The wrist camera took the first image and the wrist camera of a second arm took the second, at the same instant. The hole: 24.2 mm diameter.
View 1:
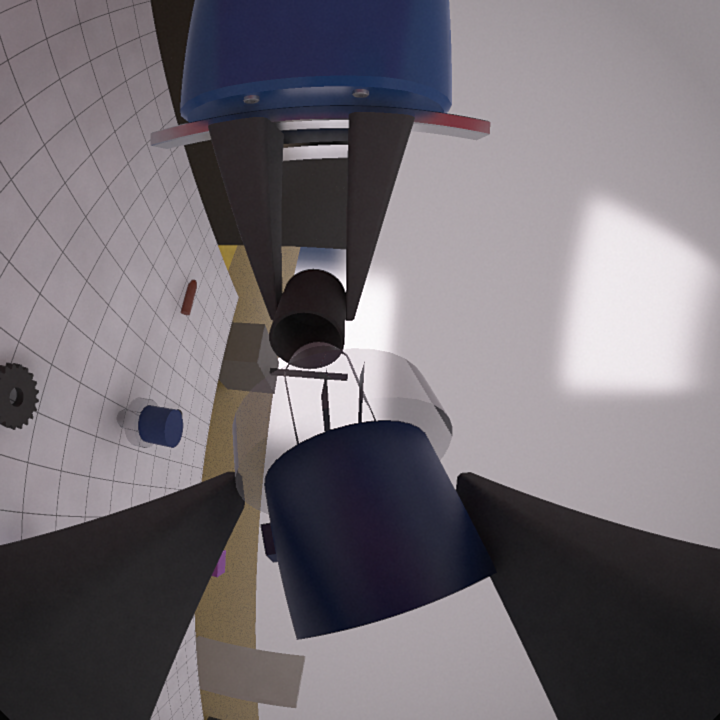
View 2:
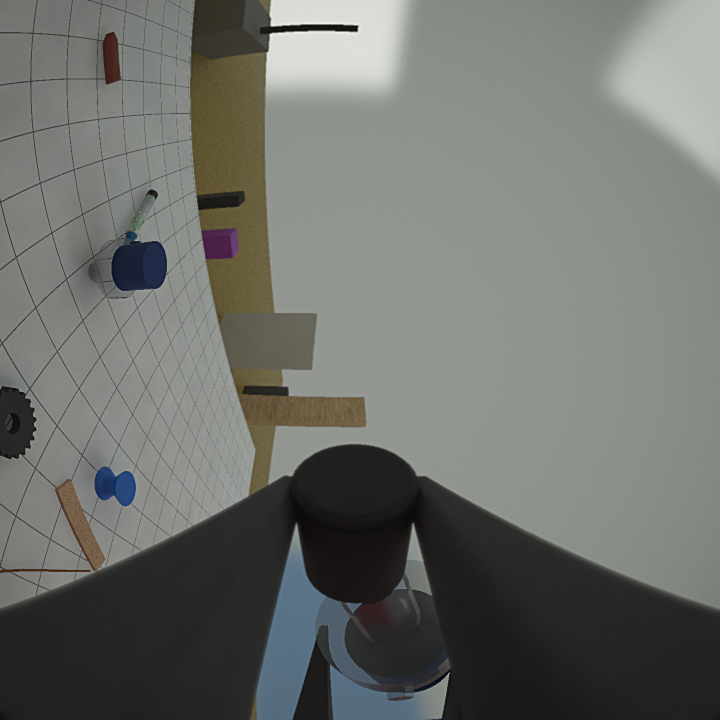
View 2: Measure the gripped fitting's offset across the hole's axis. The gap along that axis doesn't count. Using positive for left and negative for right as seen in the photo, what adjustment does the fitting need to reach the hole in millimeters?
+4.1 mm
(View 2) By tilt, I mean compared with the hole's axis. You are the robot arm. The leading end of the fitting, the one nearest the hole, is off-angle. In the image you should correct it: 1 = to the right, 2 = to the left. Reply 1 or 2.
1
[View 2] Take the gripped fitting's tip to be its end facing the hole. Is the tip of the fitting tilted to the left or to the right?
The tip is tilted to the left.
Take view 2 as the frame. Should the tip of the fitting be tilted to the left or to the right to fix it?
The tip should be tilted to the right.
